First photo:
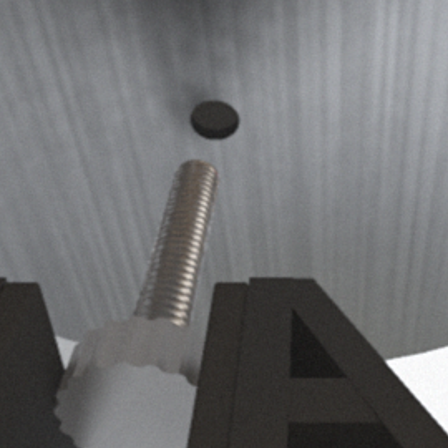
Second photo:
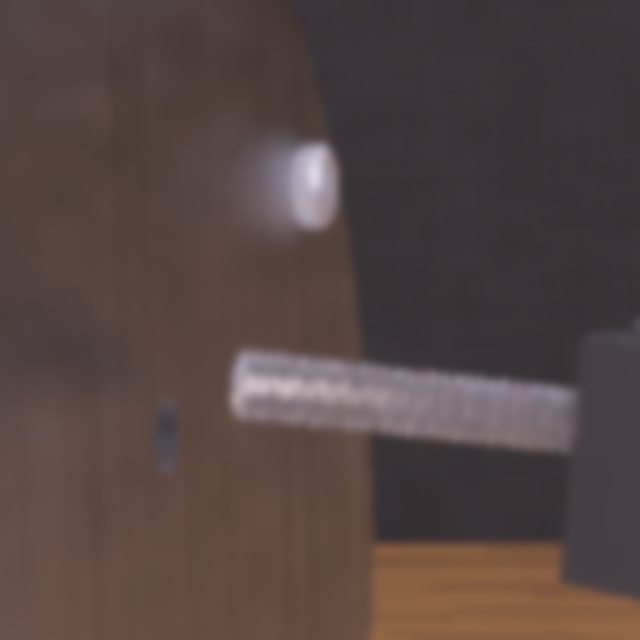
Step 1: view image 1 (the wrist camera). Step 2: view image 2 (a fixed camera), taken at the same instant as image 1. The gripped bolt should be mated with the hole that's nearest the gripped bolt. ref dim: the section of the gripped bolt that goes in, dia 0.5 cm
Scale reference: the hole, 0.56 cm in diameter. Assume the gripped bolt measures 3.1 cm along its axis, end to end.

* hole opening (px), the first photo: (214, 120)
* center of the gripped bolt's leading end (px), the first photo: (197, 177)
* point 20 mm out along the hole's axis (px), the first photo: (208, 250)
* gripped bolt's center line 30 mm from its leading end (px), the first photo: (141, 404)
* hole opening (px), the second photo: (166, 434)
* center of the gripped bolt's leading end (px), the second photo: (241, 384)
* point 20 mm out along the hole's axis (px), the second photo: (423, 436)
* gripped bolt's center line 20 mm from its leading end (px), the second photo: (503, 413)
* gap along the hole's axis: 5.3 mm
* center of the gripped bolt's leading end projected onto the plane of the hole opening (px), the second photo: (174, 384)
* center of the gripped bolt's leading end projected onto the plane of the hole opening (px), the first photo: (199, 147)

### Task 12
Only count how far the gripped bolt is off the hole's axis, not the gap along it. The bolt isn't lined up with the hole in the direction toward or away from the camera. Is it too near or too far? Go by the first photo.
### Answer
Too far

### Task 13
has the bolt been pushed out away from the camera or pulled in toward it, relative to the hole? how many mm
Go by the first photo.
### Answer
pushed out away from the camera, 3.9 mm

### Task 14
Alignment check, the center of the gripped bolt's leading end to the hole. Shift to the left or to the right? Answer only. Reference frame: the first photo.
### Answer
right

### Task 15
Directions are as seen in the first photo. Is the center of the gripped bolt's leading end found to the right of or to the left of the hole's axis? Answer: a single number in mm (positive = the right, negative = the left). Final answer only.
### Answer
-1.5

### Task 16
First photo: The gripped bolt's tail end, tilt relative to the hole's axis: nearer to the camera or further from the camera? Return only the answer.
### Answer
nearer

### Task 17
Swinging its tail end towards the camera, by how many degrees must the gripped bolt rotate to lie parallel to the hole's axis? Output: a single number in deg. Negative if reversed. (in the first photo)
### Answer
-6

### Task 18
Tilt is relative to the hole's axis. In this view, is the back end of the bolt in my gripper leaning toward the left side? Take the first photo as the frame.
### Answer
Yes

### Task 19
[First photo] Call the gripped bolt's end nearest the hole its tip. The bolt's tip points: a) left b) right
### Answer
b

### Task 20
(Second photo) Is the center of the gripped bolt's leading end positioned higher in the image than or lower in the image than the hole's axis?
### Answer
higher

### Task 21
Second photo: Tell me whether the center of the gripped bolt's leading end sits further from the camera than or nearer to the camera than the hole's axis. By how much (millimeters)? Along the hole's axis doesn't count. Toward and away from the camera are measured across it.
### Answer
further, 1.8 mm

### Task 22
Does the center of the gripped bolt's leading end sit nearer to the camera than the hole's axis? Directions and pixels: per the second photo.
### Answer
no
